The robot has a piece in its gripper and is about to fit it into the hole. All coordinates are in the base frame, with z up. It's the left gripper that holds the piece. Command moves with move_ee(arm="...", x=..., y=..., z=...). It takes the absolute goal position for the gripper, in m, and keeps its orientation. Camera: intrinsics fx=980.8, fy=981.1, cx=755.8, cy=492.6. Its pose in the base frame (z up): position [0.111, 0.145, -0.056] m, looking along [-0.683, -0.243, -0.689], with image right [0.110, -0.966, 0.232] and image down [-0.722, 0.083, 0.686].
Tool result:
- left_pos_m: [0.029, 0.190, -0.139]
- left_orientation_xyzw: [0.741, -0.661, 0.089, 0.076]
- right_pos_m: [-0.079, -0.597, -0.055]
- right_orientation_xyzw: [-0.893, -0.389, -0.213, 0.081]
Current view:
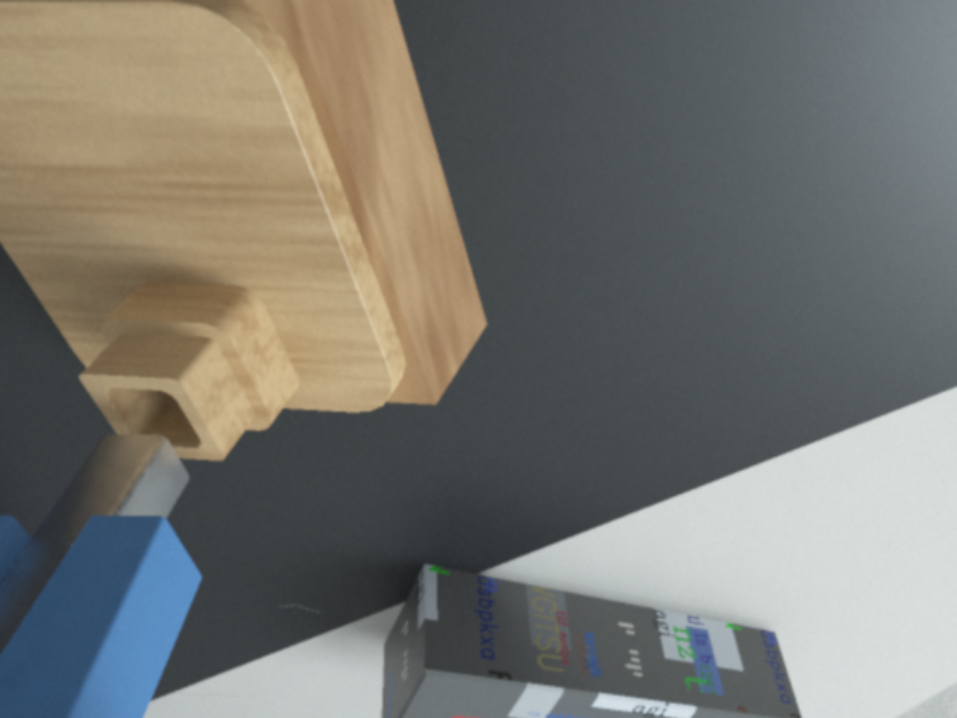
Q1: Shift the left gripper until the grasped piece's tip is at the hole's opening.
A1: move_ee(arm="left", x=0.033, y=0.189, z=-0.142)
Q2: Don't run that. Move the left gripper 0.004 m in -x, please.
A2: move_ee(arm="left", x=0.025, y=0.190, z=-0.139)
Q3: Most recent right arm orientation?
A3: [-0.893, -0.389, -0.213, 0.081]
